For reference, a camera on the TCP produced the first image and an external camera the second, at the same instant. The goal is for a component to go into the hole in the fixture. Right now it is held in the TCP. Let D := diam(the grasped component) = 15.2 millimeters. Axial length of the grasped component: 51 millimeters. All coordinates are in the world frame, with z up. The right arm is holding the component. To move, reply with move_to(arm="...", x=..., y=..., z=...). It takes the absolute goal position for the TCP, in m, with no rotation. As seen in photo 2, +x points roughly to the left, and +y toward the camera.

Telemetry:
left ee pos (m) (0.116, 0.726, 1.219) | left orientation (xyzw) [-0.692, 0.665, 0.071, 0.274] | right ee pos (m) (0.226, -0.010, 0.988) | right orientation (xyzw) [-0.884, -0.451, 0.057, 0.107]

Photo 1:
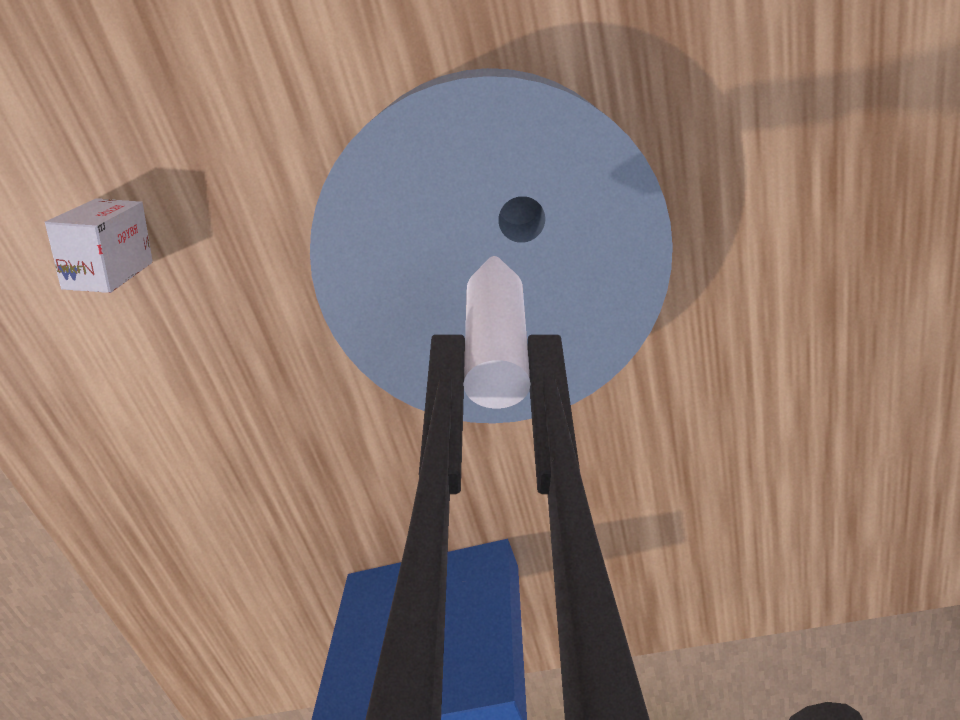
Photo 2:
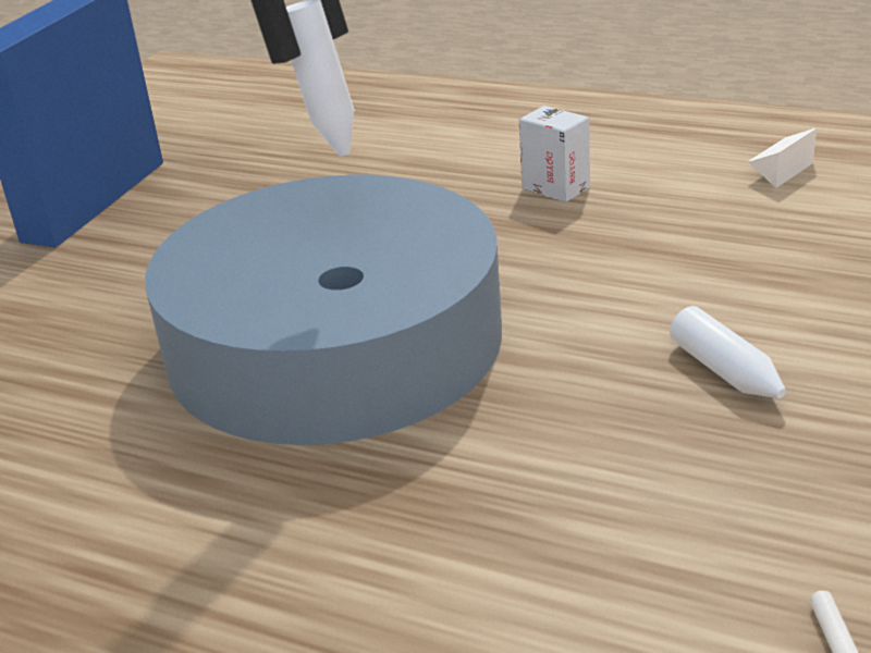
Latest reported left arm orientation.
[-0.692, 0.665, 0.071, 0.274]
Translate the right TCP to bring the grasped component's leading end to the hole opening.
move_to(arm="right", x=0.232, y=-0.002, z=0.944)
